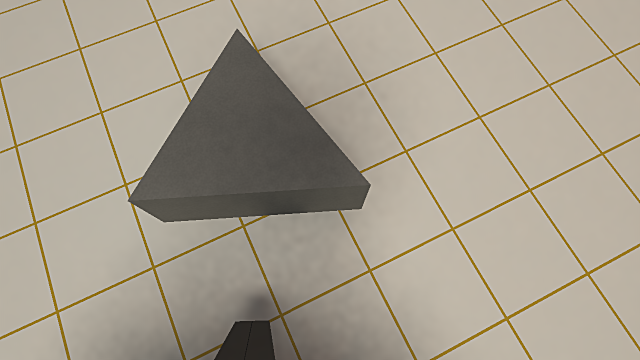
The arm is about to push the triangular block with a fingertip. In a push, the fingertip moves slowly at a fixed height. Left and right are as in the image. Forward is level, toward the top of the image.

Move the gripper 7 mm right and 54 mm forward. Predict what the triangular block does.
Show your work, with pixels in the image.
The push goes from [254, 334] to [283, 168].
In the image, it goes mostly up.
The center of mass is at [252, 150]. Projected to the push's height, it's at [251, 146].
The push's line passes right of the center of mass.
Pushing up, right of the center of mass, turns it counterclockwise.
Answer: It slides, and turns counterclockwise by about 10° (seen from above).

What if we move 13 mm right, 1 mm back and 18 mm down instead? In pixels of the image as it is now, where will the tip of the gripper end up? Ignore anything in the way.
[301, 334]

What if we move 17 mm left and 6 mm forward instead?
[199, 314]
